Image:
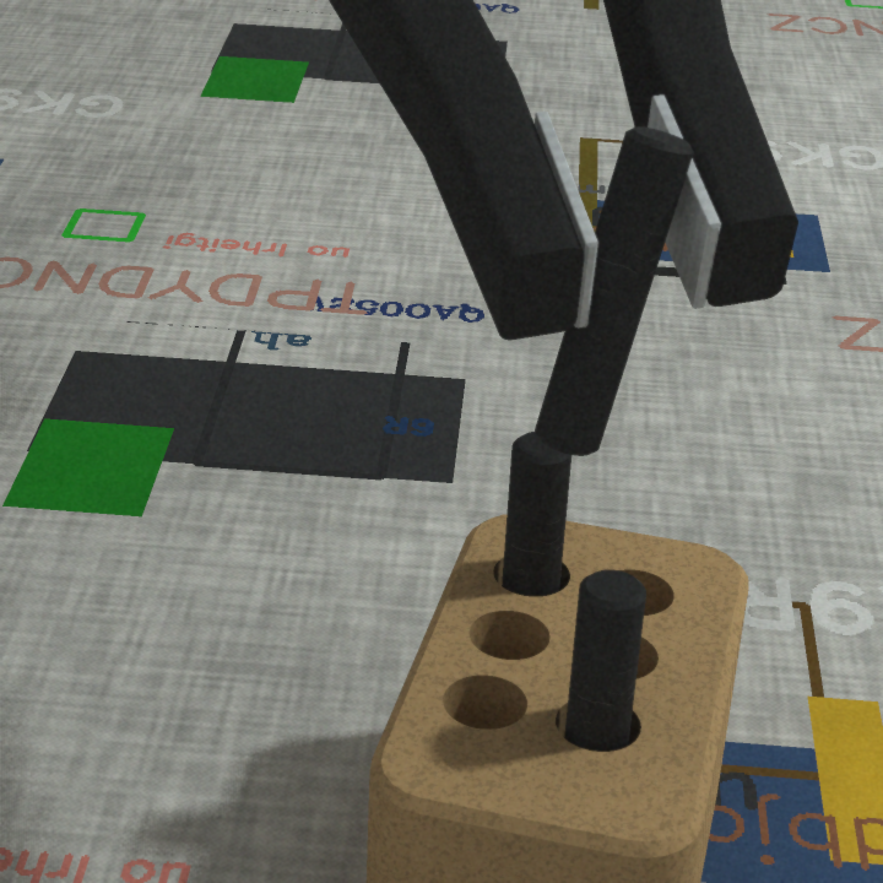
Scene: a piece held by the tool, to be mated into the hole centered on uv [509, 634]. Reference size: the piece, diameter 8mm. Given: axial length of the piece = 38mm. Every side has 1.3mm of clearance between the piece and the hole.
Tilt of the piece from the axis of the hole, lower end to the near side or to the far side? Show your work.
If it were straight, the piece would be seen about 59° from end-on
It's seen about 70° from end-on
Its rear end leans 70 - 59 = 11° to the far side, so its lower end points to the near side
Answer: Near side
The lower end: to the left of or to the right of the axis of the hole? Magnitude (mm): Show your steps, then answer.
Lower end at (565, 443), hole at (509, 634)
Gap along the axis ≈ 34.4 mm
Pushed straight in, it lands at (545, 671)
Its miss has a component of 38.3 px right
Scale that way ≈ 7.69 px/mm
Offset = 38.3 / 7.69 = 5.0 mm
Answer: 5.0 mm right
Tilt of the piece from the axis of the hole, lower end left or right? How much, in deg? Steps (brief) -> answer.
Lower end at (565, 443)
30 mm back along its center line: (639, 207)
If it were straight, that would be at (585, 214)
The difference has a component of 53.9 px right
At about 8.91 px/mm, that's 53.9 / 8.91 = 6.0 mm
Its rear end leans asin(6.0 / 30) = 12° that way, so its lower end points left
Answer: 12° left
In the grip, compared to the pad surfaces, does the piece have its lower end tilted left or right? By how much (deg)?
20° left
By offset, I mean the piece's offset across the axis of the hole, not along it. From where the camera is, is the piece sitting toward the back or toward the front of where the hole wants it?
front
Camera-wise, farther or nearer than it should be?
Nearer
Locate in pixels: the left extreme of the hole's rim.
(469, 631)
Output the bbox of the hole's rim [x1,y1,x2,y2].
[469, 610, 549, 659]
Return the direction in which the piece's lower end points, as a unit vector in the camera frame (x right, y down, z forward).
[-0.26, 0.90, 0.35]
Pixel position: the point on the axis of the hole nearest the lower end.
(526, 410)
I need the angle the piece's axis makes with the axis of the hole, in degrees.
16
